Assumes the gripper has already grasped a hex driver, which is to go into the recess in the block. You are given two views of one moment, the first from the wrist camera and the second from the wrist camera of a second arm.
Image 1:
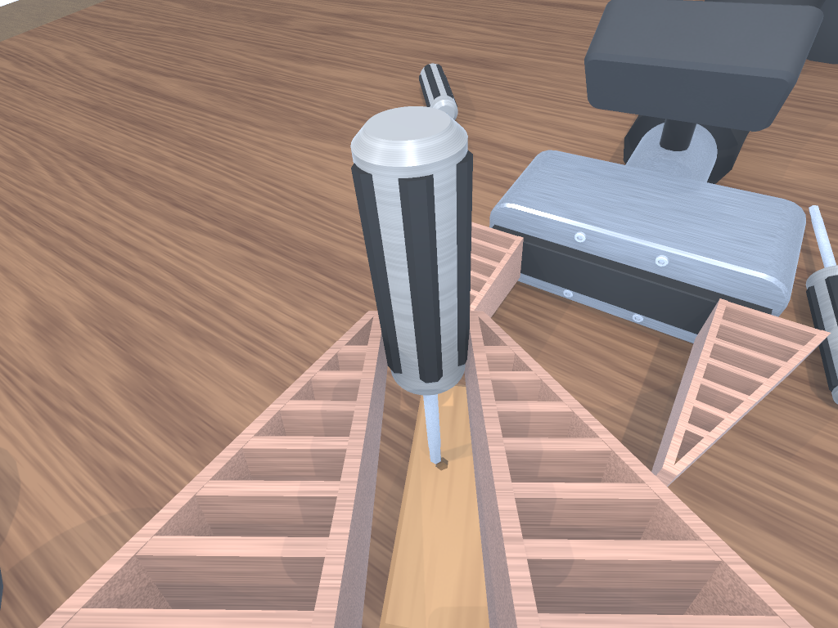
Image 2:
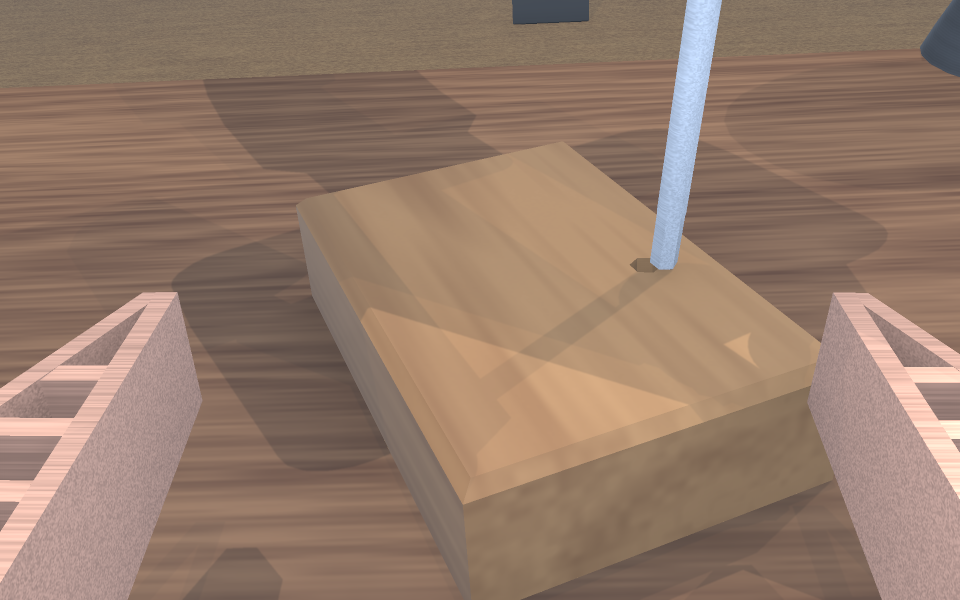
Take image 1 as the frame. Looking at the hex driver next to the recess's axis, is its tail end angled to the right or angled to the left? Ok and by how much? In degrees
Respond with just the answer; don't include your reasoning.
2° right
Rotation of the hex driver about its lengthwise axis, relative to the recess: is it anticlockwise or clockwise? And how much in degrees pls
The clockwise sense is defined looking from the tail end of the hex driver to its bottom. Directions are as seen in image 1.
9° anticlockwise
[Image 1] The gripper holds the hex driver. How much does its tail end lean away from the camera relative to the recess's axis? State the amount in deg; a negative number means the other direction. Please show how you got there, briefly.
Bottom at [435, 458]
50 mm back along its center line: [428, 376]
If it were straight, that would be at [425, 395]
The difference has a component of 19.1 px further from the camera
At about 3.1 px/mm, that's 19.1 / 3.1 = 6.2 mm
Its tail end leans asin(6.2 / 50) = 7° that way, so its bottom points nearer to the camera
Answer: 7
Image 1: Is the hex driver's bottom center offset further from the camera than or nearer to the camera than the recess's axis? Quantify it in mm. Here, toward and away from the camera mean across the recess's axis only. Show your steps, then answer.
Image 1: bottom at [435, 458], recess at [441, 463]
Image 2: bottom at [663, 263], recess at [645, 265]
Let g be the gap along the axis, d the offset away from image 1's camera, and s the offset to the right in image 1
s ≈ -2.0 mm
In image 1 it looks 2.0 mm out along the axis: 0.33 g + 0.94 d + 0.02 s = 2.0
In image 2 it looks 0.4 mm out along the axis: 0.86 g - 0.34 d - 0.39 s = 0.4
Solving: g = 0.4 mm, d = 2.0 mm
Answer: 2.0 mm further
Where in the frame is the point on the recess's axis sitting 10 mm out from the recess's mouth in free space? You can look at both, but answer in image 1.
[440, 453]
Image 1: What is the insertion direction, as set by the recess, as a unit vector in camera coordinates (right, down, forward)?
[0.09, 0.61, 0.79]
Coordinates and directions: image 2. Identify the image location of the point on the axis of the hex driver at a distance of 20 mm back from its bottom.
[680, 155]
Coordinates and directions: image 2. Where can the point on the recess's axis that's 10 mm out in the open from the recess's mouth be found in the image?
[648, 209]
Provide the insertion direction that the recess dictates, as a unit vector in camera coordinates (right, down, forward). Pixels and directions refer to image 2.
[0.05, 0.84, 0.55]
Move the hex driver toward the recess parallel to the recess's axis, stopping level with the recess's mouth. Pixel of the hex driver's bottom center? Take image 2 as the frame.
[663, 265]
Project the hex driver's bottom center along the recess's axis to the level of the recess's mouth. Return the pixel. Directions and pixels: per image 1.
[435, 459]
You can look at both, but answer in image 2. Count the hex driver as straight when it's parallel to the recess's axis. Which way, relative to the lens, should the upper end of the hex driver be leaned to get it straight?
Away from the lens
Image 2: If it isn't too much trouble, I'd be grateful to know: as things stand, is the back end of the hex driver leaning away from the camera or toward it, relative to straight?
Toward
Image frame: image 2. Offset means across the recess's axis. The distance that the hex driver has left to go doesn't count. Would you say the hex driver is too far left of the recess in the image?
No
